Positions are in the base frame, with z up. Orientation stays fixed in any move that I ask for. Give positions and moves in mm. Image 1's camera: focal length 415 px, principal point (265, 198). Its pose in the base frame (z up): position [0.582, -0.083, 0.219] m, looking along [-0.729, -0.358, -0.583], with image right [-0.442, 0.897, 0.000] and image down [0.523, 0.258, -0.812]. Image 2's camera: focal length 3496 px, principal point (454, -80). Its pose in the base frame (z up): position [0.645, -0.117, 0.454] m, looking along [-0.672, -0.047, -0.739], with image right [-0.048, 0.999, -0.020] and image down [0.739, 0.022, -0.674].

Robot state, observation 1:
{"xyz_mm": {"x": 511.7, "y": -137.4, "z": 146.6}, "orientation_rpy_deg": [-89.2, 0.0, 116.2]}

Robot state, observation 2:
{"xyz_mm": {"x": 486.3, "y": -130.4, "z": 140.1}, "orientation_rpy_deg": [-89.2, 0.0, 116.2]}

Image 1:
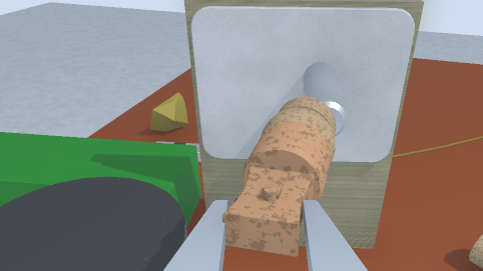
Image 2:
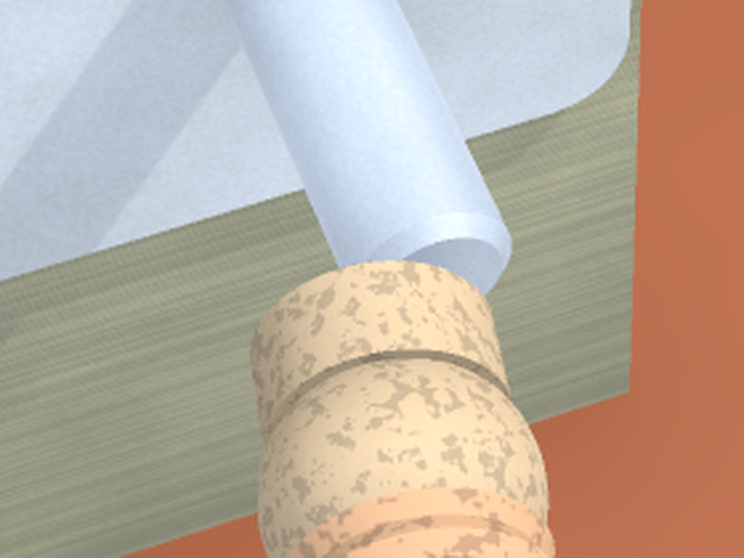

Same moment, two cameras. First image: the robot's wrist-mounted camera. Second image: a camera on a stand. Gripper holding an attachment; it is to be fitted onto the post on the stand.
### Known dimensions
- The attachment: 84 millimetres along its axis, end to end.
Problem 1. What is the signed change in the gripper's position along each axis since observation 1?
{"x": -25.4, "y": 7.0, "z": -6.5}

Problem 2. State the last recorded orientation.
[-89.2, 0.0, 116.2]

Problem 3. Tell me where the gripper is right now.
{"x": 486.3, "y": -130.4, "z": 140.1}

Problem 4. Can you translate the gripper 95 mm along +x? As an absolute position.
{"x": 581.3, "y": -130.4, "z": 140.1}
